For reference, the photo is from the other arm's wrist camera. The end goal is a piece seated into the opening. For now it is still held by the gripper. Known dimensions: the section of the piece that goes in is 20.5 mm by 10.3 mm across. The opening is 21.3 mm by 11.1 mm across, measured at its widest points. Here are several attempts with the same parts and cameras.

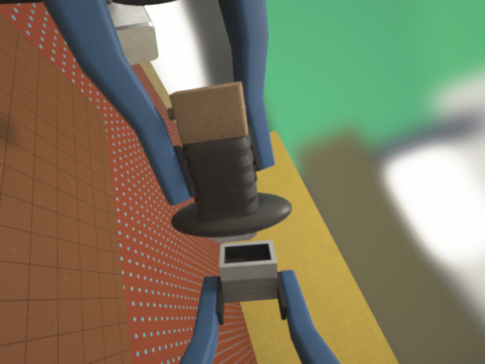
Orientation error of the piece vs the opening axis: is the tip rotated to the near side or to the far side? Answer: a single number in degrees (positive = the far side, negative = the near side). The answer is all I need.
0
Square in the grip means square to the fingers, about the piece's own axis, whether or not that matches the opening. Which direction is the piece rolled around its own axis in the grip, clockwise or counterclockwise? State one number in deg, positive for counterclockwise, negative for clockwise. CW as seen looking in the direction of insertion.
-32
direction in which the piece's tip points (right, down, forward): [0.14, 0.88, 0.45]

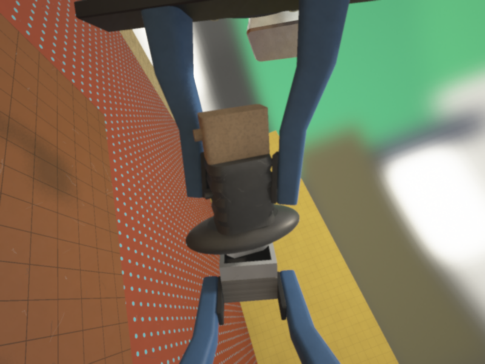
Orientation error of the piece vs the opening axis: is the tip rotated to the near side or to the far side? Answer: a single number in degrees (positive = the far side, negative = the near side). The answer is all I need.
0
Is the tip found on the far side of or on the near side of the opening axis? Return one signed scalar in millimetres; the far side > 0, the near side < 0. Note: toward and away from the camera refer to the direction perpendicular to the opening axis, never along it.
+0.4
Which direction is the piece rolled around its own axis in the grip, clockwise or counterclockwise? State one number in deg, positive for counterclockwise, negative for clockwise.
+31
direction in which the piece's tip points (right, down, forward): [0.09, 0.89, 0.45]

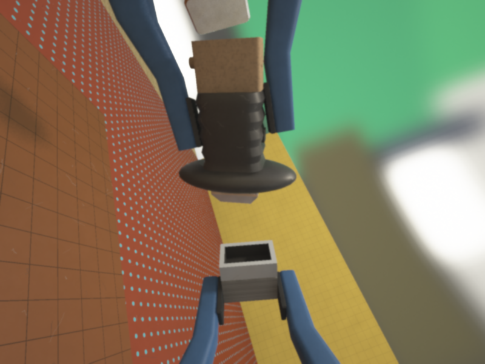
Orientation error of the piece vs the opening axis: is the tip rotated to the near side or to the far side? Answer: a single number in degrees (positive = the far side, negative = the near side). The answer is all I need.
0
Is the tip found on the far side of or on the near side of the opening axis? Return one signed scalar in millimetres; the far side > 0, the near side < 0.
+9.6
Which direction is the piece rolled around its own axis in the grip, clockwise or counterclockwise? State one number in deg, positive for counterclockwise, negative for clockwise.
-13
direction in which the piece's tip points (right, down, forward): [0.04, 0.89, 0.45]

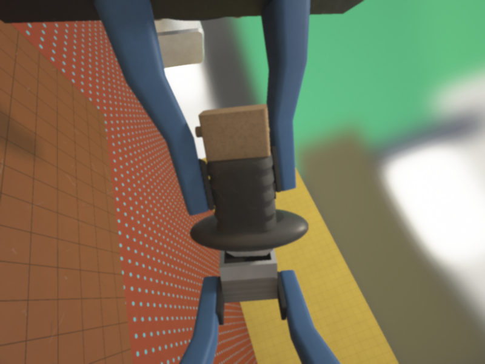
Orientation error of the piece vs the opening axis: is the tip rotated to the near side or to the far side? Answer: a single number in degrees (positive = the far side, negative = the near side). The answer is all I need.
-2
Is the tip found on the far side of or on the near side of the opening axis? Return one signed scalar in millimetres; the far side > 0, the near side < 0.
-1.2
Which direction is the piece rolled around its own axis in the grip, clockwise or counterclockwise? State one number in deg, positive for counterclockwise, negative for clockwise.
-25
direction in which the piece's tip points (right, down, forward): [0.11, 0.90, 0.43]

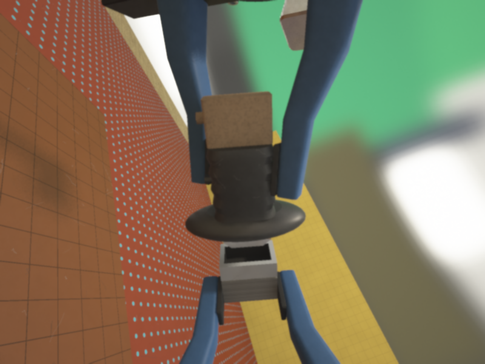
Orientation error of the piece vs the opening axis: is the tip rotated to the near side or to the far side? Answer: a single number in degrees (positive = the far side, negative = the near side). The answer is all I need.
-1
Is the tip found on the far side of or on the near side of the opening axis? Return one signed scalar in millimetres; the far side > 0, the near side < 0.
-0.1
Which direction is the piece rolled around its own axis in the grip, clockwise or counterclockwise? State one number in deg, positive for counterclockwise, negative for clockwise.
+28
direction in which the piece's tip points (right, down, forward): [0.07, 0.89, 0.44]
